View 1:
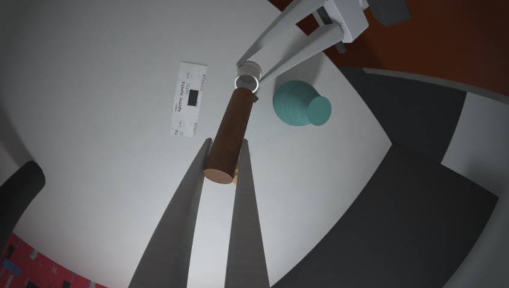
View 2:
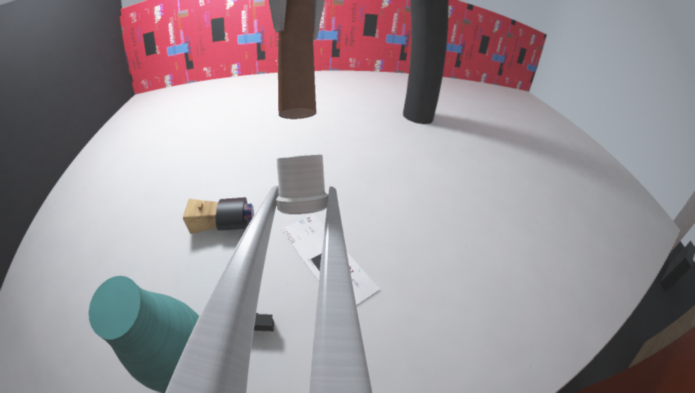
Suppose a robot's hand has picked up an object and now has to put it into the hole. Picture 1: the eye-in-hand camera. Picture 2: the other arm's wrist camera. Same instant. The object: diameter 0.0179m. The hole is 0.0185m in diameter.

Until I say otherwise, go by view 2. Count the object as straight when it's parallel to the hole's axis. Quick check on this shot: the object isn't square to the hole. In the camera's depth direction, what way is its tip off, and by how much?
Toward the camera, 7°
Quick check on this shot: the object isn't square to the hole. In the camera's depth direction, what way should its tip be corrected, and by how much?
Away from the camera, 7°
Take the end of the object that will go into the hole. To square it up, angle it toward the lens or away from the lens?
Away from the lens
